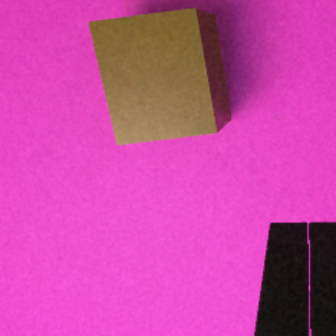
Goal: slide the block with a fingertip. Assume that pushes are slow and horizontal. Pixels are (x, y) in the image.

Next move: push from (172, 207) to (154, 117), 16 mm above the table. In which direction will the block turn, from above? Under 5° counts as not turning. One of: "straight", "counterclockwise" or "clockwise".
clockwise

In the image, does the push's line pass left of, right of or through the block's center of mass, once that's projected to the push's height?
Left of it

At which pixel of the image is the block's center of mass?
(168, 76)

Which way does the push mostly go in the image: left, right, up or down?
up
